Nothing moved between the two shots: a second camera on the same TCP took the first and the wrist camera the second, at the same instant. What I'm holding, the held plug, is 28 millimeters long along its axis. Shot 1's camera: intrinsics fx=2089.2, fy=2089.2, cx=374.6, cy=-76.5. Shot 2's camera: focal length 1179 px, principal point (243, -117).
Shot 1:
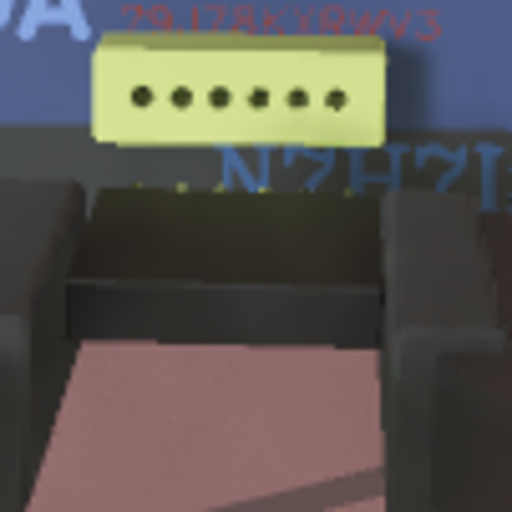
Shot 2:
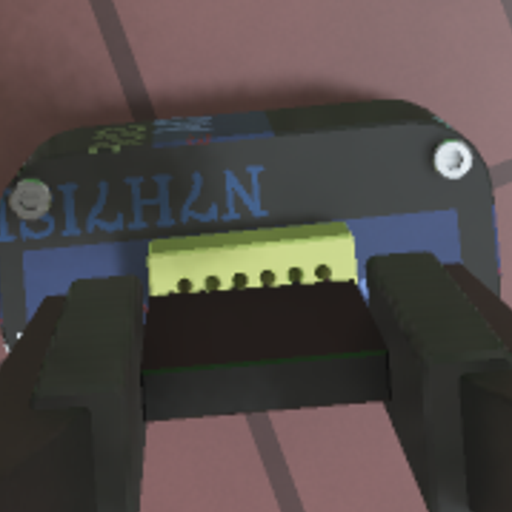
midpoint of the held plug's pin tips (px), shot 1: (242, 194)
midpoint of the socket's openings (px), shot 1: (240, 99)
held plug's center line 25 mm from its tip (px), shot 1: (226, 298)
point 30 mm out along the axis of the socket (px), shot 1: (222, 197)
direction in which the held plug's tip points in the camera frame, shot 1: [-0.02, -0.17, 0.99]
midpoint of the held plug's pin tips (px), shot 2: (250, 290)
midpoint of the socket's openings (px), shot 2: (253, 279)
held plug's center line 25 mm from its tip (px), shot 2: (264, 372)
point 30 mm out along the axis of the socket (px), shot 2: (269, 365)
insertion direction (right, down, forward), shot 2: [-0.05, 0.05, 1.00]
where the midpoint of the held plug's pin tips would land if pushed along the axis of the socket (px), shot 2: (243, 250)
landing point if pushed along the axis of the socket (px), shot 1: (250, 139)

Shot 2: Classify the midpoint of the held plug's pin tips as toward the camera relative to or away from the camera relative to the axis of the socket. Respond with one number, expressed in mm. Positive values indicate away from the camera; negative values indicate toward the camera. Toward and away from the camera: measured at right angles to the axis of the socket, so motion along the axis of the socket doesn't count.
-4

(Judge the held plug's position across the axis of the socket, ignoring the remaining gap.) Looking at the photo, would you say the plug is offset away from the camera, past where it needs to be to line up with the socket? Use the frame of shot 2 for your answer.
No

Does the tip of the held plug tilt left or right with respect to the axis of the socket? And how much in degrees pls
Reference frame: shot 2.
0.0°

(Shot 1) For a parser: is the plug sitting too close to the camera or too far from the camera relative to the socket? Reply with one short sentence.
It is too far from the camera.

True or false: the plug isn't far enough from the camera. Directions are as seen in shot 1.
False
